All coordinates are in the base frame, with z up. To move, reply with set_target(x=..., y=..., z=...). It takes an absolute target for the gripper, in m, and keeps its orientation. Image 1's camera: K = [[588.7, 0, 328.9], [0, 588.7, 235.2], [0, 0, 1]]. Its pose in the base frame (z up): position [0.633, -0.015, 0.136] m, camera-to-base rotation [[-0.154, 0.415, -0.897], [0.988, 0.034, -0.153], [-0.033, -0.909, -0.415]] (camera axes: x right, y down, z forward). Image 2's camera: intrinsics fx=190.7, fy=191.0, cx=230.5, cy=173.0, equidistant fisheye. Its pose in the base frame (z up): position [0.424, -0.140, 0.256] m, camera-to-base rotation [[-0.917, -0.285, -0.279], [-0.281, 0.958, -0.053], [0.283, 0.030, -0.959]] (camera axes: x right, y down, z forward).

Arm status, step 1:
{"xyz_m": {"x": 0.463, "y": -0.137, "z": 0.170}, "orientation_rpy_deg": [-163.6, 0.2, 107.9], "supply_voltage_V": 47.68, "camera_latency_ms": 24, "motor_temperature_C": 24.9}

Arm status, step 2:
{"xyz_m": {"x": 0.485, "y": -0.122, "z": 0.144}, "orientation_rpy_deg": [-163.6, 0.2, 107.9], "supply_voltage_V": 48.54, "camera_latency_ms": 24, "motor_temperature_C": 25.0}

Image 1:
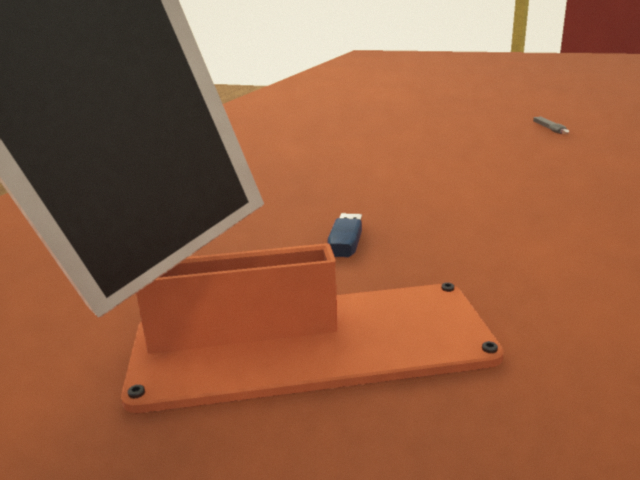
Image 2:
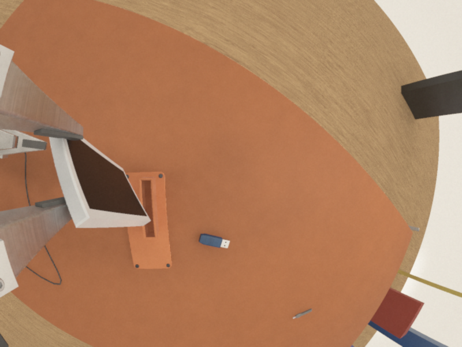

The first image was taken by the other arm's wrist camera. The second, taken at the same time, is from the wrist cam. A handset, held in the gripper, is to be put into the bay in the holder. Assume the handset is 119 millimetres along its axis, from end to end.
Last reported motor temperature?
25.0 C
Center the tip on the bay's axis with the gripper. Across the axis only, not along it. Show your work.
Now at {"x": 0.485, "y": -0.122, "z": 0.144}
Move by {"x": -0.019, "y": 0.012, "z": 0.000}
x: 0.485 - 0.019 = 0.466
y: -0.122 + 0.012 = -0.110
z: 0.144 + 0.000 = 0.144
Answer: set_target(x=0.466, y=-0.110, z=0.144)
